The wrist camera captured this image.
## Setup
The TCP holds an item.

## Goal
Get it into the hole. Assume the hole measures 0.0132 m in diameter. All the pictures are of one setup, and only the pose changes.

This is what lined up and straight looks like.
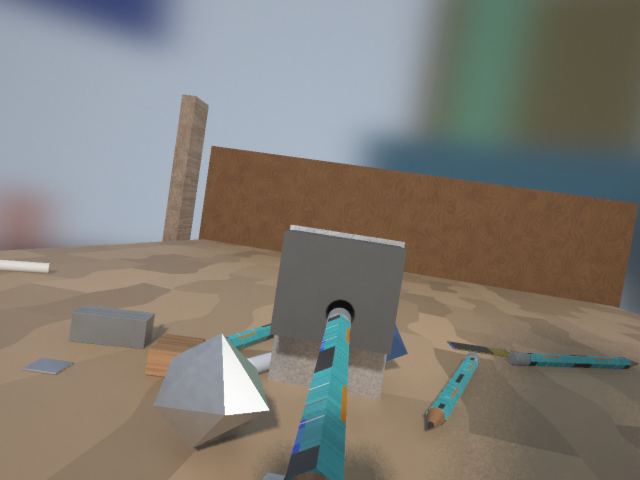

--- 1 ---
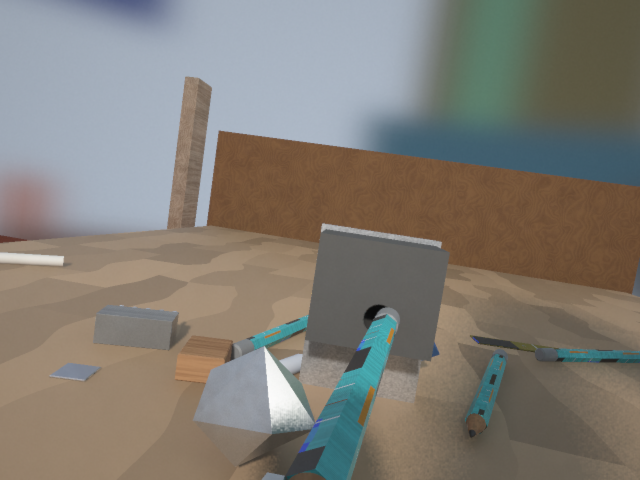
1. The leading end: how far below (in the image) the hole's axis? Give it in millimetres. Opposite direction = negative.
-1.7

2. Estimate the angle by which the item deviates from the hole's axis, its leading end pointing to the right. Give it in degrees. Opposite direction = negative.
9
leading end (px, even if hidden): [388, 318]
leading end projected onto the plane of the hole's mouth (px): [387, 316]
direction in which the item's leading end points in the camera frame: [0.23, -0.04, 0.97]

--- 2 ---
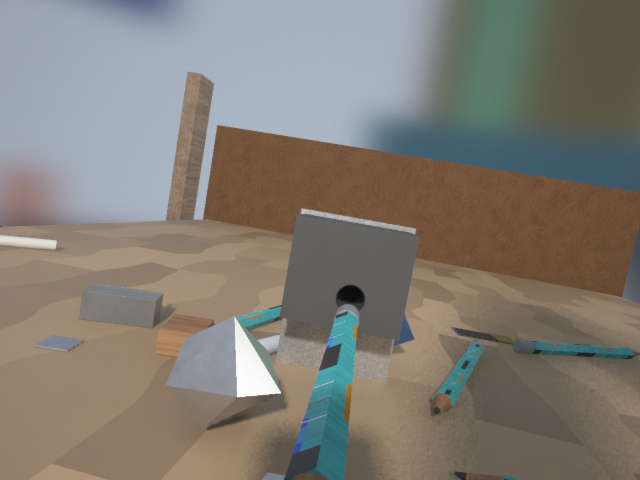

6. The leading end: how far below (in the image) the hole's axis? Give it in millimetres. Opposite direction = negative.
4.7

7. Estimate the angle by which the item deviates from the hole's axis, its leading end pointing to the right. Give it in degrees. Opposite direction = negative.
1
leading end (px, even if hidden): [347, 315]
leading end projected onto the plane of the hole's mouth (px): [348, 309]
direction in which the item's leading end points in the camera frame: [0.10, -0.05, 0.99]
